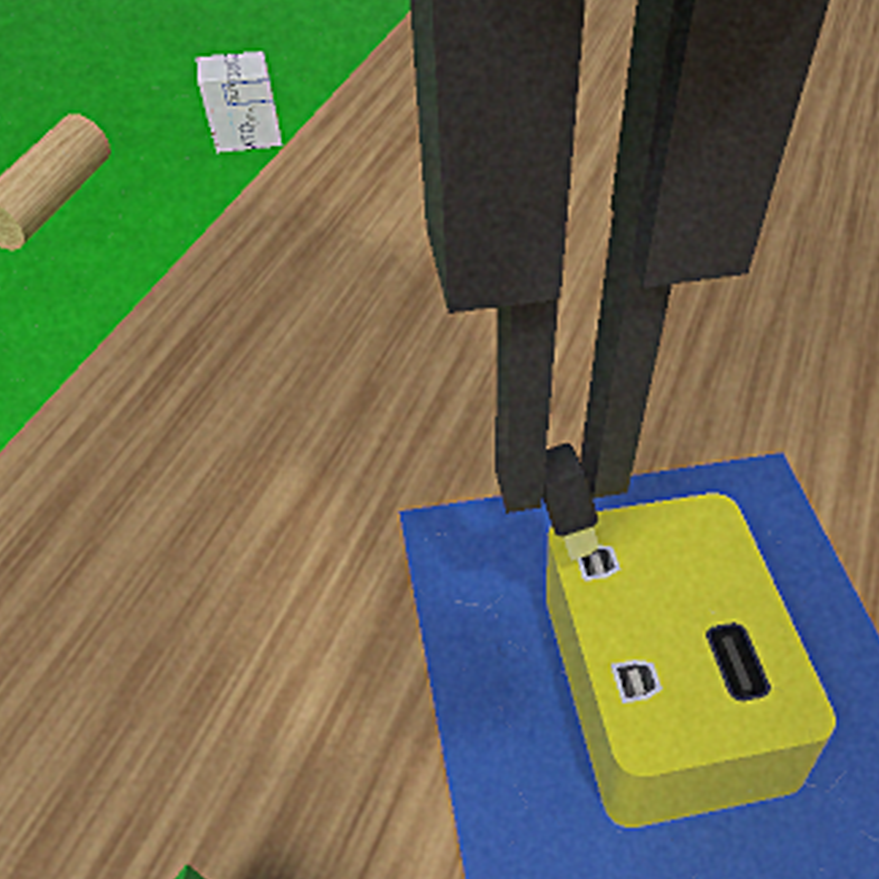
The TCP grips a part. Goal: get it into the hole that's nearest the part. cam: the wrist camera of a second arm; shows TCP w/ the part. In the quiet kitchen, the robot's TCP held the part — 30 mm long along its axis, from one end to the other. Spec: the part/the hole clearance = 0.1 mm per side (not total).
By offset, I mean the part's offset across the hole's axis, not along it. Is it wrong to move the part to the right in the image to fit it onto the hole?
No

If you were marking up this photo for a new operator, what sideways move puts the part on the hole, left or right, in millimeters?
Right, 4.3 mm

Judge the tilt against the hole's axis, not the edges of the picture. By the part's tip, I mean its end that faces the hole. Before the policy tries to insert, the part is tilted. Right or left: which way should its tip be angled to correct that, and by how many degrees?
Left, 12.8 degrees

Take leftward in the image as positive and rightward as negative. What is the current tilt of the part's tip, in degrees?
-12.8°

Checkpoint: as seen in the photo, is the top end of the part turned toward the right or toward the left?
left

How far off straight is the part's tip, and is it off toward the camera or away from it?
5.3°, away from the camera

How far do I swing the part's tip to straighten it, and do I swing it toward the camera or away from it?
5.3°, toward the camera

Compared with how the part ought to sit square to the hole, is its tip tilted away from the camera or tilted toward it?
Away from the camera

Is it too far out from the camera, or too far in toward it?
Too far in toward the camera, 1.9 mm.

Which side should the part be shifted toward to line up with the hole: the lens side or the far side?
the far side

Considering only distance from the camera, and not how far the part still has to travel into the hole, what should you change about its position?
Move it farther from the camera
